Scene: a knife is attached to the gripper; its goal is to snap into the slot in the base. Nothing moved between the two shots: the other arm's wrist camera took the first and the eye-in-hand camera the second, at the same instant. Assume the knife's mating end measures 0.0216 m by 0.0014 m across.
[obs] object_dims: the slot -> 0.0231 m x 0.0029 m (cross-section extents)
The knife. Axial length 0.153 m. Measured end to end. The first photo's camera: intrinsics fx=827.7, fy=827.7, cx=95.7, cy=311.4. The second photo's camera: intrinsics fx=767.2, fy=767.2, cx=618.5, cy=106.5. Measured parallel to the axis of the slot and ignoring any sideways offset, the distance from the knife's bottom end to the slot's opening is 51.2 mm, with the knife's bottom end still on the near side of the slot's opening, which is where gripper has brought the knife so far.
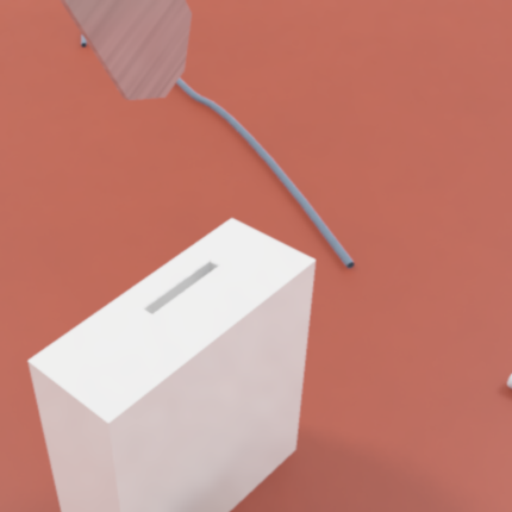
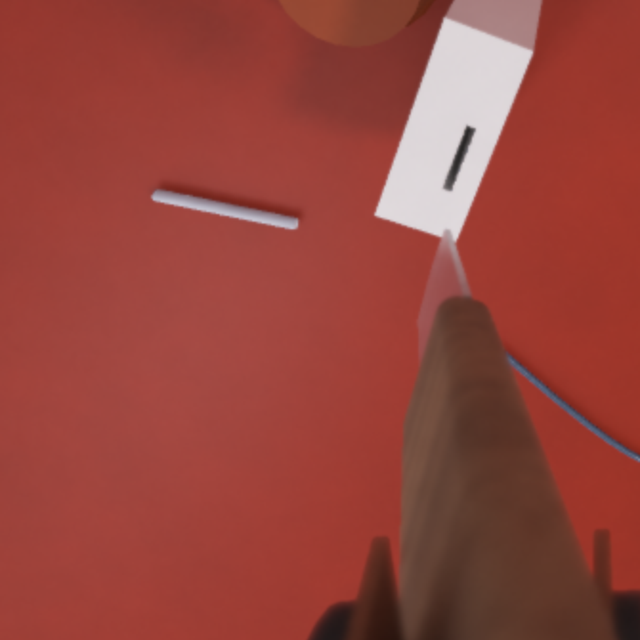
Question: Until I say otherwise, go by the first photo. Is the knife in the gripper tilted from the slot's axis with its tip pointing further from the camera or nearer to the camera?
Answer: Further

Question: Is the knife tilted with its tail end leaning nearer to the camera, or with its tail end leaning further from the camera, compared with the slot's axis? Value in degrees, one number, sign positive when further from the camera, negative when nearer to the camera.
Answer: -18

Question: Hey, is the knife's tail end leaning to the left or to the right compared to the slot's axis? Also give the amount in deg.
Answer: 20° left

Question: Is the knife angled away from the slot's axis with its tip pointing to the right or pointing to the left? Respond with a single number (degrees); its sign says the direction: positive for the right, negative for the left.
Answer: 20

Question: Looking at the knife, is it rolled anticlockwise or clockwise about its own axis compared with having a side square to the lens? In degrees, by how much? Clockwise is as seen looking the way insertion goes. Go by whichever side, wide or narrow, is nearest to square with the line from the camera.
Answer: 33° anticlockwise

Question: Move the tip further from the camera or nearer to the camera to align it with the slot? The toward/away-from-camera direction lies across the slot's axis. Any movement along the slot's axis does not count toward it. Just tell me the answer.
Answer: Nearer

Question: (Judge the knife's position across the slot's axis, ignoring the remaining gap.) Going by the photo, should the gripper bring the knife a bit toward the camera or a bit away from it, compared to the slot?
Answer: A bit toward the camera, 3 mm.
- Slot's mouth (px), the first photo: (181, 286)
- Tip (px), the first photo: (173, 83)
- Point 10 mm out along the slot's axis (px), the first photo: (180, 253)
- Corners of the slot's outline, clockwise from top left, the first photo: (143, 308), (209, 260), (218, 265), (152, 313)
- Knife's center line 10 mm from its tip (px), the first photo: (153, 48)
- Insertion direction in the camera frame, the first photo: [0.10, 0.73, 0.67]
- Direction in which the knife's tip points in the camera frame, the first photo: [0.45, 0.45, 0.77]
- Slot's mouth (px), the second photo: (458, 159)
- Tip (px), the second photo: (433, 267)
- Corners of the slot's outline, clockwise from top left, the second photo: (466, 125), (475, 128), (451, 192), (441, 189)
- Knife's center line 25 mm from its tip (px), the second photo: (436, 291)
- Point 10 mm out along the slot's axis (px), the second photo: (453, 175)
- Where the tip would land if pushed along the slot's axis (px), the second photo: (463, 166)
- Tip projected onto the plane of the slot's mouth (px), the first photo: (180, 279)

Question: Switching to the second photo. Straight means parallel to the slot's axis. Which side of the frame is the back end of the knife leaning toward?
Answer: Right

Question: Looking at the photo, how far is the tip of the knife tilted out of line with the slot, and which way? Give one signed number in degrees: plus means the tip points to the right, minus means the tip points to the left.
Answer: -5°
